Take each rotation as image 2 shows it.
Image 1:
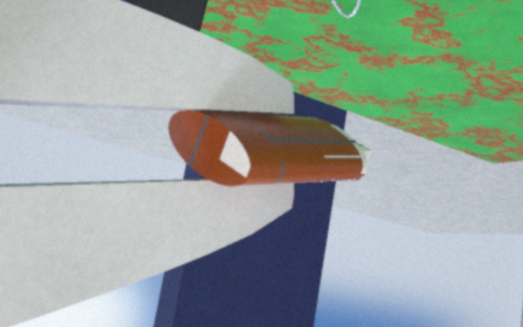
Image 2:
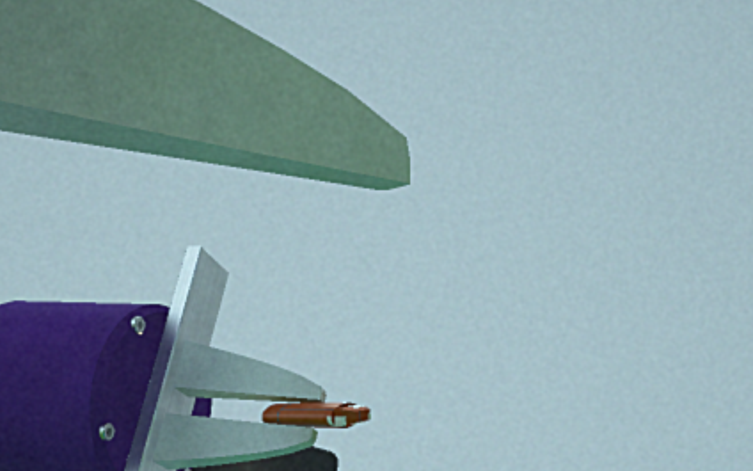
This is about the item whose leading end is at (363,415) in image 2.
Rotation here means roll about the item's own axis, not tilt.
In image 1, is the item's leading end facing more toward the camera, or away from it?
Away

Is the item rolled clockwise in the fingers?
No

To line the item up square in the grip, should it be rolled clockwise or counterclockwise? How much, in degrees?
26.6° clockwise
